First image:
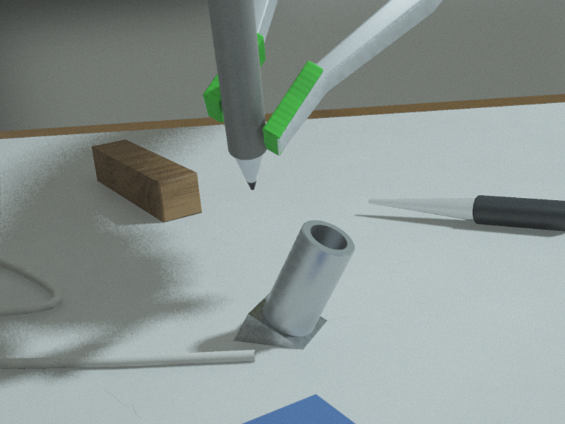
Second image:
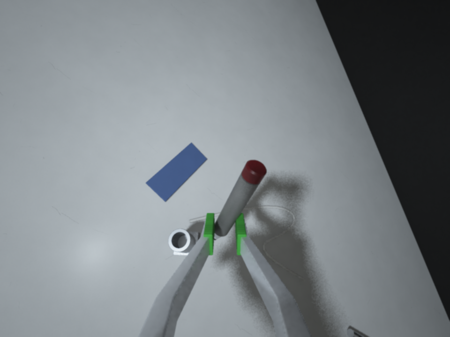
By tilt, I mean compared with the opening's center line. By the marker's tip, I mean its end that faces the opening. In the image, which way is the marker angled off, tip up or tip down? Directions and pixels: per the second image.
Tip down

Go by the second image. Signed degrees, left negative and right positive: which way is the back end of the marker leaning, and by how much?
+17°

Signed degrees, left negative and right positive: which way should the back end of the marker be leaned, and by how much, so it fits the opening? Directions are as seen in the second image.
-17°

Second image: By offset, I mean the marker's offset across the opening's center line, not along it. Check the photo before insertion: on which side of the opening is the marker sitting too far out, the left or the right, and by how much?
The right, 31.5 mm
